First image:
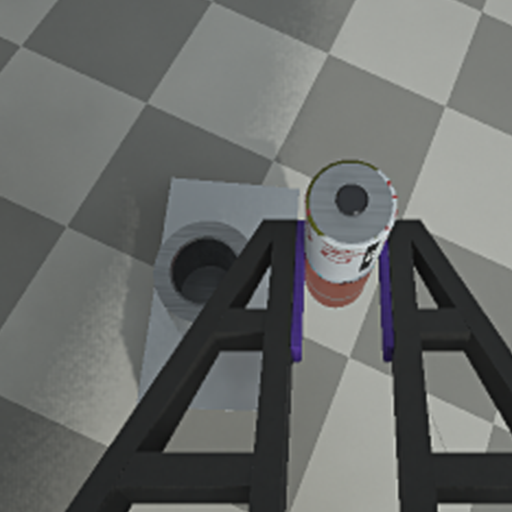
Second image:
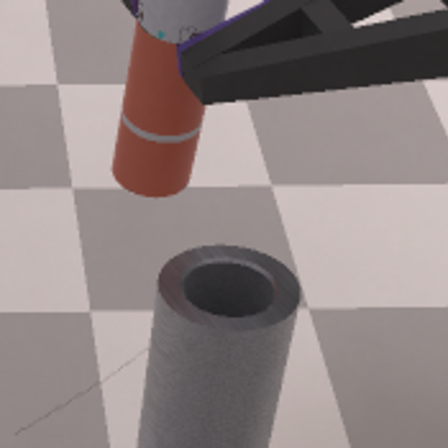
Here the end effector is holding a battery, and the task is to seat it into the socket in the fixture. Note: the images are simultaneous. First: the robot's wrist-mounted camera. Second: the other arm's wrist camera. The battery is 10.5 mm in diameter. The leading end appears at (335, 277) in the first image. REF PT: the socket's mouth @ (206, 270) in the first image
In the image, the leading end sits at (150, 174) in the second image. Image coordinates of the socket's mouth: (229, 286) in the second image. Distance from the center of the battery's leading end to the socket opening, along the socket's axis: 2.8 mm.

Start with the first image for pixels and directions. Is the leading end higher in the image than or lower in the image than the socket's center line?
lower

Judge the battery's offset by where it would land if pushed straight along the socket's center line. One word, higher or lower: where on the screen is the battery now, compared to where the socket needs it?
lower

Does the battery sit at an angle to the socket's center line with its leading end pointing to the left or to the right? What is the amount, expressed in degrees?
right, 7°

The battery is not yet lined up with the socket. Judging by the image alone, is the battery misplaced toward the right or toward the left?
Toward the right

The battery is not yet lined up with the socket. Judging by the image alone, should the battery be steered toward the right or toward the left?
Toward the left
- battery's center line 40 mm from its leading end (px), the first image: (349, 212)
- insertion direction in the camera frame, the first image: [-0.16, 0.41, 0.90]
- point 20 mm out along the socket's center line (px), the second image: (253, 143)
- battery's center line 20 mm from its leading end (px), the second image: (176, 40)
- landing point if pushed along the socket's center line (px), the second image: (148, 192)
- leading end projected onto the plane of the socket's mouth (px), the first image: (333, 280)

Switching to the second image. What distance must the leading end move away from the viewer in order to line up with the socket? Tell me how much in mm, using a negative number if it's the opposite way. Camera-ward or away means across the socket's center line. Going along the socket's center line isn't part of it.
-19.0

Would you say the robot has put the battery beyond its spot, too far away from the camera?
Yes
